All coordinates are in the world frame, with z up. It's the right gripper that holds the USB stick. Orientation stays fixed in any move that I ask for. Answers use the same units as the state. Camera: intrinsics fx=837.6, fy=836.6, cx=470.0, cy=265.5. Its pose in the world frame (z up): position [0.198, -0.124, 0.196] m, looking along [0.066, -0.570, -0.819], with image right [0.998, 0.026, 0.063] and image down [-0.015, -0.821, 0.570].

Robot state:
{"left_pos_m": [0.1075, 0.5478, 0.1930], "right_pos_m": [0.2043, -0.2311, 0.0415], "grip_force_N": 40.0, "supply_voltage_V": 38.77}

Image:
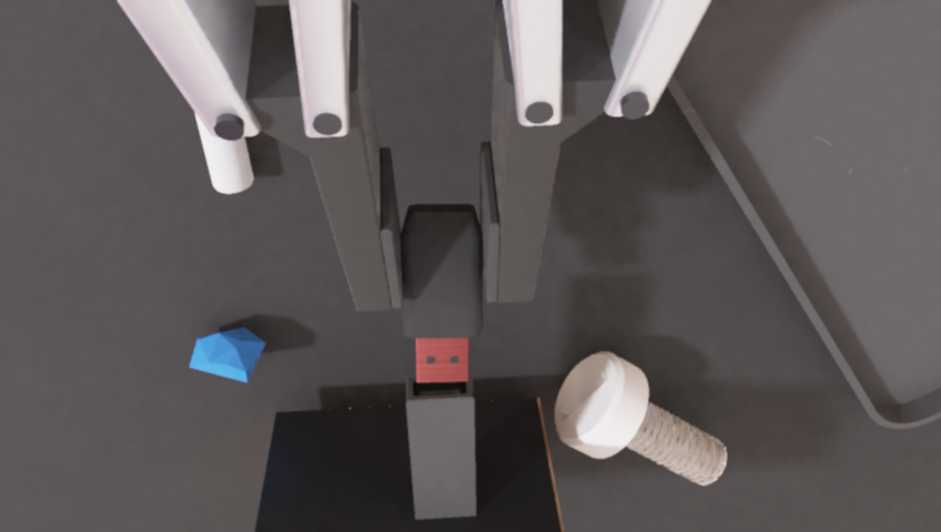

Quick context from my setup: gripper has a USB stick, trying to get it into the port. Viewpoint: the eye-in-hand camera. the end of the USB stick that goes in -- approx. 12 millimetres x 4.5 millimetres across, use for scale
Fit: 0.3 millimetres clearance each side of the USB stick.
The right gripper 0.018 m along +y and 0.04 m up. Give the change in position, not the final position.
[0.0000, 0.0180, 0.0400]

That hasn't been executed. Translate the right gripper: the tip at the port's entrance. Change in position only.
[-0.0007, -0.0029, -0.0002]
